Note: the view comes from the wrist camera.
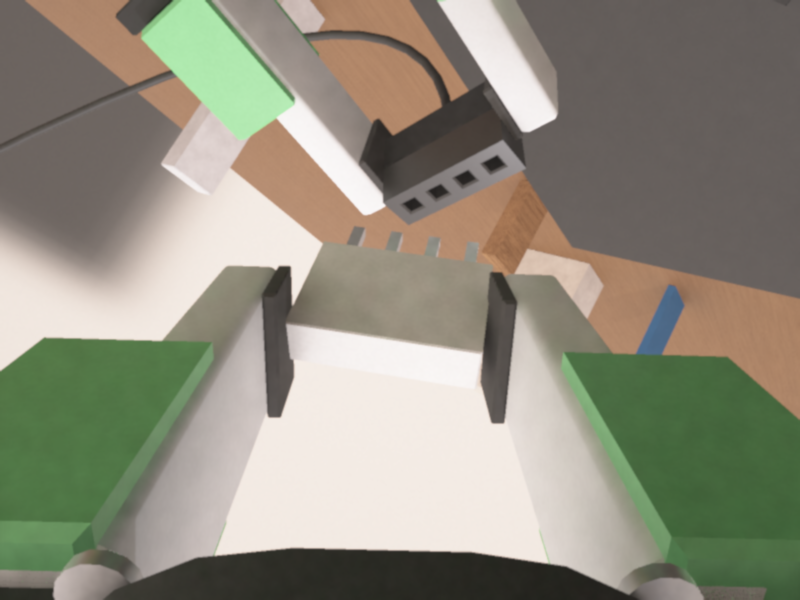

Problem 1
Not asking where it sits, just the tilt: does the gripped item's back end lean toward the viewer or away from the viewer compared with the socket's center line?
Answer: Toward
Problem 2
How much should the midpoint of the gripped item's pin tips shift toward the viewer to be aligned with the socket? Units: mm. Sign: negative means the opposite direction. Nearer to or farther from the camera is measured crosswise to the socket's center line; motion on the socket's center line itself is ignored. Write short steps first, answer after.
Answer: Leading end at (415, 239), socket at (451, 186)
Gap along the axis ≈ 25.8 mm
Pushed straight in, it lands at (415, 151)
Its miss has a component of 36.0 px toward the viewer
Scale that way ≈ 3.0 px/mm
Offset = 36.0 / 3.0 = 12.0 mm
=> -12.0
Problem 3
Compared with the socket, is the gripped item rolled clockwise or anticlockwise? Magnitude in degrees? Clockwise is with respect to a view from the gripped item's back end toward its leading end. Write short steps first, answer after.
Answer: Across its leading end, its midline runs from (354, 230) to (478, 247)
Matched to the socket, that would run from (367, 262) to (469, 212)
So it's rolled about 38° clockwise
=> Clockwise, 38°
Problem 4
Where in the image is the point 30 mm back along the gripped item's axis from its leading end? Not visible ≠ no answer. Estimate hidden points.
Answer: (386, 337)
